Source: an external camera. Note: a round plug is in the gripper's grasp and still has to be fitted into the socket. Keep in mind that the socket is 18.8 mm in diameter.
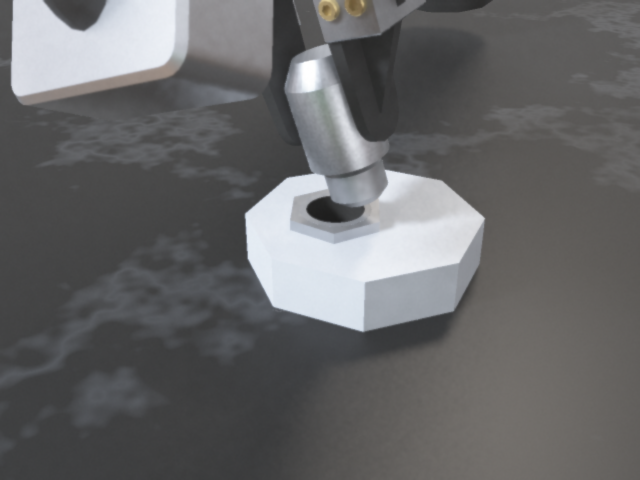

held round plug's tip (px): (361, 197)
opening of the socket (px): (335, 208)
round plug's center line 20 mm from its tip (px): (344, 138)
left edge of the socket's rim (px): (306, 208)
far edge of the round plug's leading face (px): (361, 188)
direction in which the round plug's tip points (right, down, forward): [0.29, 0.85, 0.43]
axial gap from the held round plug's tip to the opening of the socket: 6.4 mm
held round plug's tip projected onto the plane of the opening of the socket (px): (361, 215)
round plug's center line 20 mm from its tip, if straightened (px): (363, 137)
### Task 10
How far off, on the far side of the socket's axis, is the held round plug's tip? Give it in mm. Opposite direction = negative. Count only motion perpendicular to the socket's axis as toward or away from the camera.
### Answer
-4.1
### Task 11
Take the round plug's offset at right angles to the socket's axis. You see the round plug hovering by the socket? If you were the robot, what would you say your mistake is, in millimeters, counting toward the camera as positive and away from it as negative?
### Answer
+4.1 mm
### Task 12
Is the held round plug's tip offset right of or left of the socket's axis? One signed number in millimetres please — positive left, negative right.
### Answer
-8.2
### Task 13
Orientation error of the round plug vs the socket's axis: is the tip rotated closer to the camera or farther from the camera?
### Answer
closer
